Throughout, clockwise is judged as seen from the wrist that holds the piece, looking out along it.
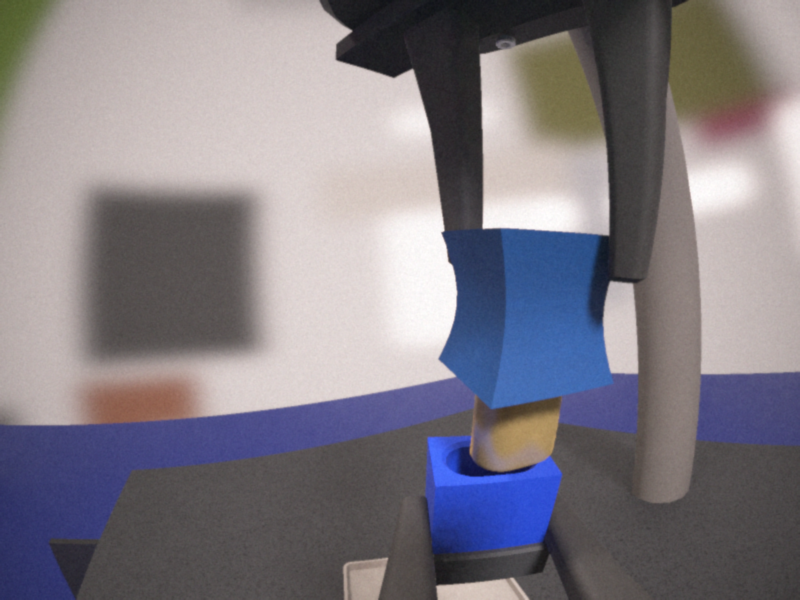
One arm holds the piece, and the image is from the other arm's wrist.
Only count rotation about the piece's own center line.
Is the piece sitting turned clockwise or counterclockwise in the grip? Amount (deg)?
Clockwise, 27°
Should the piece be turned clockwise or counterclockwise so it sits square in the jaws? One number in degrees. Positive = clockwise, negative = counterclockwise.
-27
